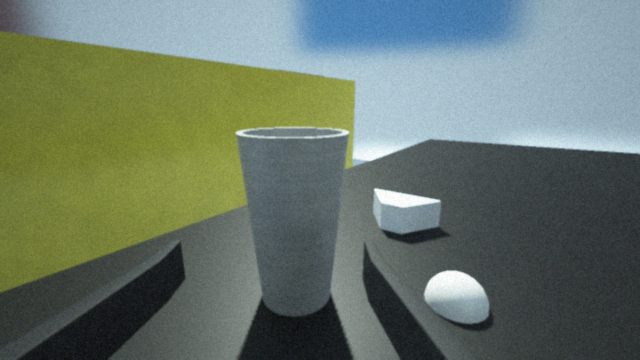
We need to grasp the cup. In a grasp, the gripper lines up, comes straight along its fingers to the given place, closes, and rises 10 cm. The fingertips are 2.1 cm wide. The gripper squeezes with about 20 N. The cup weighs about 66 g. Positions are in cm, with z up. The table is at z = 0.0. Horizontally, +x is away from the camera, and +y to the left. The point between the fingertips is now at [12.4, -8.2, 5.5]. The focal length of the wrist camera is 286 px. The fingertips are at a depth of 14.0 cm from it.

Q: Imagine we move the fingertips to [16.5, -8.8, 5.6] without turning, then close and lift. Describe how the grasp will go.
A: It's held firmly, and lifts cleanly.

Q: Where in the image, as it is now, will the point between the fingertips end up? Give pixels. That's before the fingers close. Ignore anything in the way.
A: [293, 225]

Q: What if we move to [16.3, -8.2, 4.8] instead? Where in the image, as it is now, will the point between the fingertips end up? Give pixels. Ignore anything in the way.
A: [282, 238]

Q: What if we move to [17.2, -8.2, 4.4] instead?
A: [285, 236]

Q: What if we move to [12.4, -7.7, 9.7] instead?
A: [259, 177]

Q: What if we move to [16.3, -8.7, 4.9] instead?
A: [291, 237]

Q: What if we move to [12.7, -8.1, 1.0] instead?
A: [274, 333]

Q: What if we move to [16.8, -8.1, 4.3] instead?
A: [282, 241]

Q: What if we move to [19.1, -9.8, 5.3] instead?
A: [310, 213]

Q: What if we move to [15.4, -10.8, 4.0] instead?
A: [324, 257]
